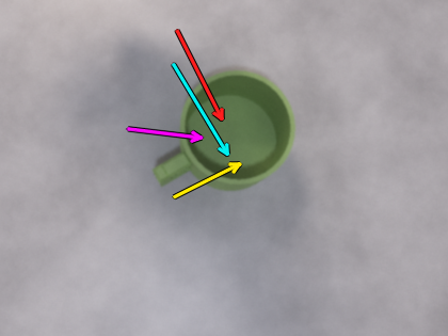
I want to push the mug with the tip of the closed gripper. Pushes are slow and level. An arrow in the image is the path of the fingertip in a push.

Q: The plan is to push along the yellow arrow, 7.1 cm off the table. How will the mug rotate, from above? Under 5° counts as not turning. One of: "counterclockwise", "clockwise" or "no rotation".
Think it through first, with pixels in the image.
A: The push goes from (174, 196) to (239, 164).
In the image, it goes mostly right.
The center of mass is at (226, 139). Projected to the push's height, it's at (230, 131).
The push's line passes below the center of mass.
Pushing right, below the center of mass, turns it counterclockwise.
Answer: counterclockwise
